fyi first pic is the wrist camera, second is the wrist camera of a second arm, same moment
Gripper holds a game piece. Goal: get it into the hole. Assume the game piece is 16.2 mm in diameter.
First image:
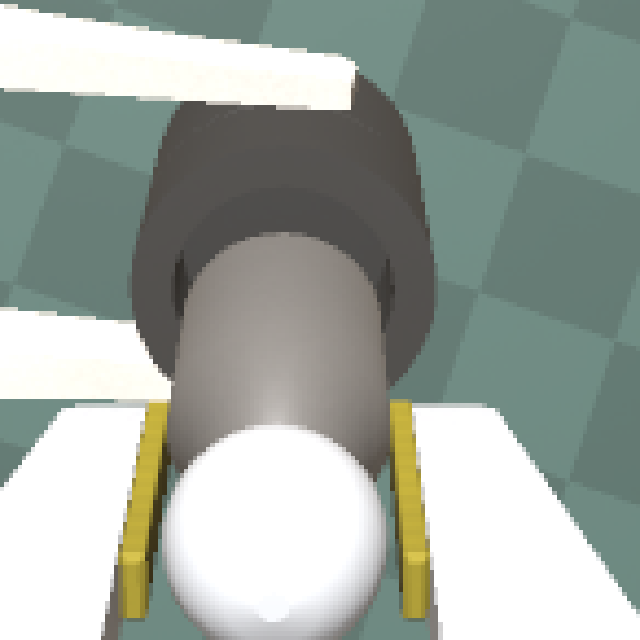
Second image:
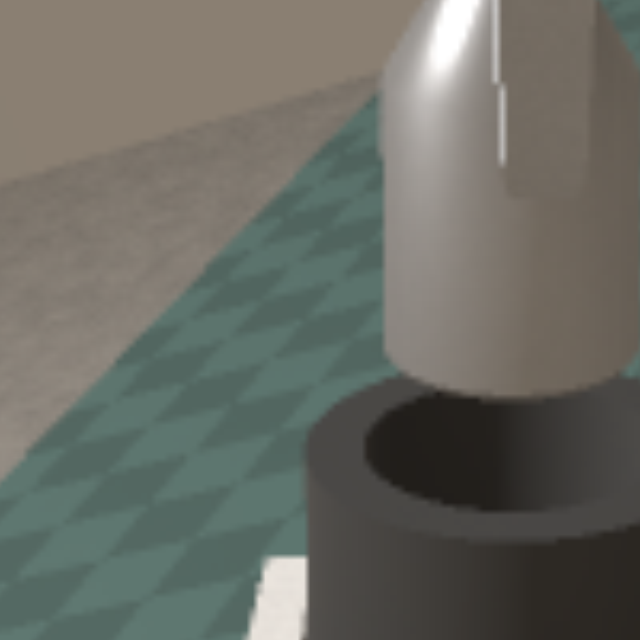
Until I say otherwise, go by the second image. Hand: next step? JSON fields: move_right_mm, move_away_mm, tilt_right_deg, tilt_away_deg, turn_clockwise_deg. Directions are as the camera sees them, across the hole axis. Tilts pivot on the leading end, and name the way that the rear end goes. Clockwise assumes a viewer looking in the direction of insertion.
{"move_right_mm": 0.0, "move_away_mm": 0.0, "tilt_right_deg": 0, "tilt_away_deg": 0, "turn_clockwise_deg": 0}
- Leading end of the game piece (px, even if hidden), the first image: [282, 322]
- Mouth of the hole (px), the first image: [283, 290]
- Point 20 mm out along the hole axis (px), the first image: [279, 403]
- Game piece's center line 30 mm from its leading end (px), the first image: [275, 523]
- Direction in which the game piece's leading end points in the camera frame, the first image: [0.00, -0.28, 0.96]
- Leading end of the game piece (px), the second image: [511, 349]
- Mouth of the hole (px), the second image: [511, 443]
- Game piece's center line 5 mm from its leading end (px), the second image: [511, 274]
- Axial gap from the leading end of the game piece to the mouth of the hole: 6.3 mm
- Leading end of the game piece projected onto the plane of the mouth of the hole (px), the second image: [511, 443]
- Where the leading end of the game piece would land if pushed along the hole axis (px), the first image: [283, 290]
